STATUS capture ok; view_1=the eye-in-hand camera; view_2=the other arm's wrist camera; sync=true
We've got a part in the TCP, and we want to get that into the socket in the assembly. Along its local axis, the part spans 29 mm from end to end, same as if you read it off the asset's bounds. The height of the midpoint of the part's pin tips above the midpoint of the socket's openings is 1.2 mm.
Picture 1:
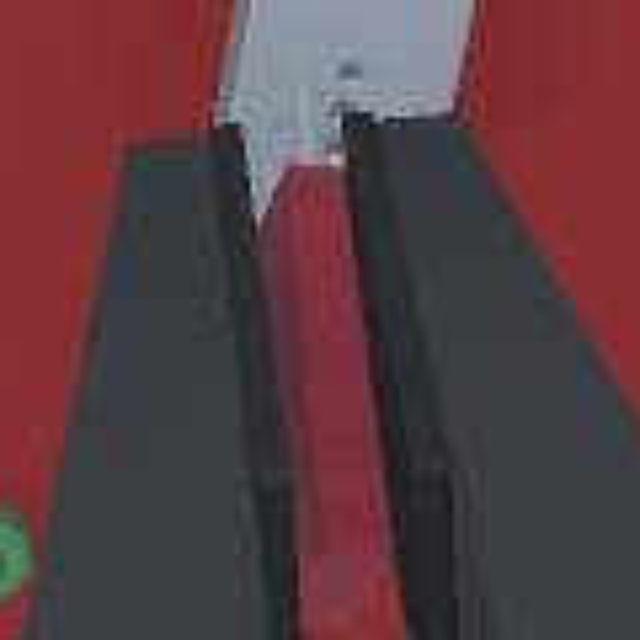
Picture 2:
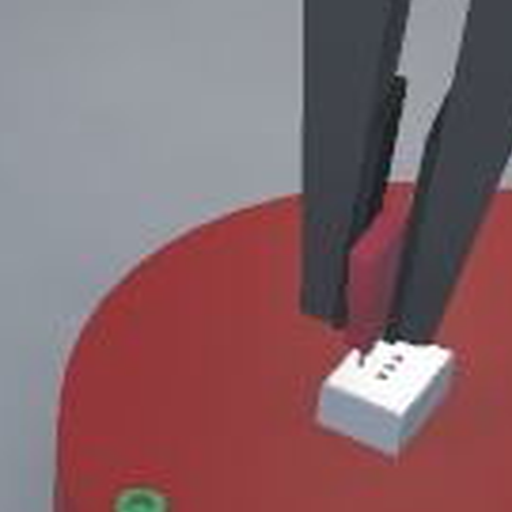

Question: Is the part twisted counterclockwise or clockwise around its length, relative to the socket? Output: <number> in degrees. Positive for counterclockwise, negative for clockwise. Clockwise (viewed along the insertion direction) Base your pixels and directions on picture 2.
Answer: -4
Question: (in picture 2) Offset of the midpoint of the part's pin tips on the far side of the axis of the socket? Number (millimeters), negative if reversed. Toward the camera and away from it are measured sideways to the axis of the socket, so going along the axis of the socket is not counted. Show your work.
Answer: Picture 2: tip at (370, 351), socket at (389, 367)
Picture 1: tip at (288, 115), socket at (342, 111)
Let g be the gap along the axis, d the offset away from picture 2's camera, and s the offset to the right in picture 2
s ≈ -3.0 mm
In picture 2 it looks 1.7 mm out along the axis: 0.8 g + 0.6 d = 1.7
In picture 1 it looks -0.2 mm out along the axis: 0.54 g - 0.84 d - 0.04 s = -0.2
Solving: g = 1.2 mm, d = 1.2 mm
Answer: 1.2
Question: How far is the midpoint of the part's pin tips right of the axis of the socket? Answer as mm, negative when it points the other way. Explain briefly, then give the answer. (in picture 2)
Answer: Tip at (370, 351), socket at (389, 367)
Gap along the axis ≈ 1.2 mm
Pushed straight in, it lands at (369, 357)
Its miss has a component of 21.7 px left
Scale that way ≈ 7.28 px/mm
Offset = 21.7 / 7.28 = 3.0 mm
Answer: -3.0
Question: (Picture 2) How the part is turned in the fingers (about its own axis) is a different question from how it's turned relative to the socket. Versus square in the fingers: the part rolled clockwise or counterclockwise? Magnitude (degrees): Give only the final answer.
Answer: 16° clockwise
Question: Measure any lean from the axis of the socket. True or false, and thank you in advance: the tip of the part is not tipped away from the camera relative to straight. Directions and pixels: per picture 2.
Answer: False
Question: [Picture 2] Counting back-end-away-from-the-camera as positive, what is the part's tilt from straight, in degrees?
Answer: -23 degrees
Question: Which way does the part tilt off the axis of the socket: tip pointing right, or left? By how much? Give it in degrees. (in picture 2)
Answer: 2° right
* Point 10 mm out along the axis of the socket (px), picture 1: (357, 211)
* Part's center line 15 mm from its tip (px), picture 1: (311, 348)
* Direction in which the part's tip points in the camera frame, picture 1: [-0.05, -0.76, 0.64]
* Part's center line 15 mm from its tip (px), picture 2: (375, 292)
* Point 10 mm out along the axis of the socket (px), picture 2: (400, 308)
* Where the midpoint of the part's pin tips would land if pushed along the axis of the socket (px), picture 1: (286, 103)
